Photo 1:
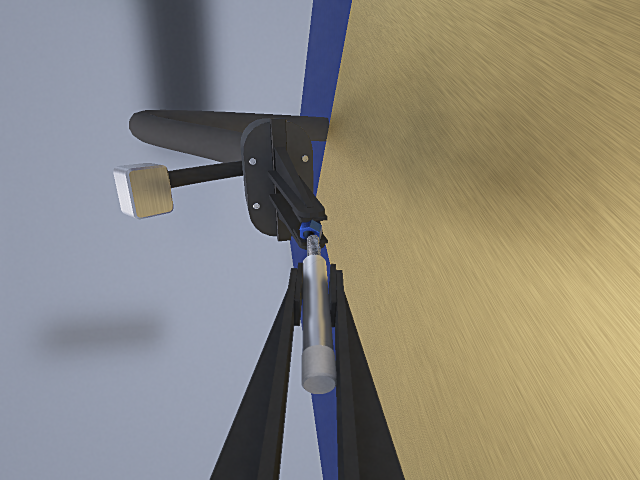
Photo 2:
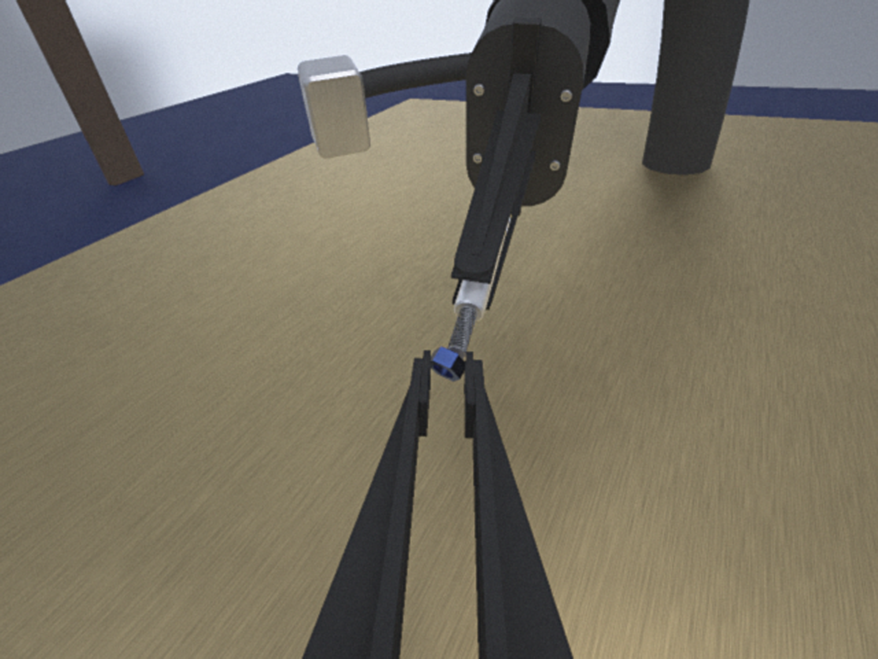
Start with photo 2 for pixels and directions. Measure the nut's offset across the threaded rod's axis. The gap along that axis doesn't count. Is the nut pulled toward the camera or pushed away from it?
pulled

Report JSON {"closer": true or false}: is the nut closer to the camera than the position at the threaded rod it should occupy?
{"closer": true}

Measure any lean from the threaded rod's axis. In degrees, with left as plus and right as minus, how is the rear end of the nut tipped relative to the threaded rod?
+12°

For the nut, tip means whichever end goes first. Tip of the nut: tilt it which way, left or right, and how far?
12° to the left

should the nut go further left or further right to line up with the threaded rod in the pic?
further right

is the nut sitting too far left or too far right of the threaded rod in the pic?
too far left

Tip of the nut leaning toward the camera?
Yes

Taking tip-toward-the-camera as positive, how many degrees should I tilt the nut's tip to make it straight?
-17 degrees

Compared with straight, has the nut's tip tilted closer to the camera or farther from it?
Closer to the camera.
